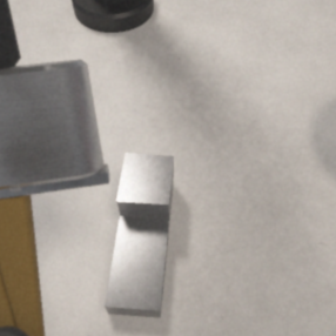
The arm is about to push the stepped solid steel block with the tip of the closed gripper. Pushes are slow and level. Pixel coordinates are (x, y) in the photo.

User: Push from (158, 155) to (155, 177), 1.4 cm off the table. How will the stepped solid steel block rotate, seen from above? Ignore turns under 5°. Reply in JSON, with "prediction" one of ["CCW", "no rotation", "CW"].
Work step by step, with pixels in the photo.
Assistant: In the photo, it goes mostly down.
The center of mass is at (144, 221).
The push's line passes through the center of mass.
Pushing down, through the center of mass, slides it with almost no turn.
Answer: {"prediction": "no rotation"}
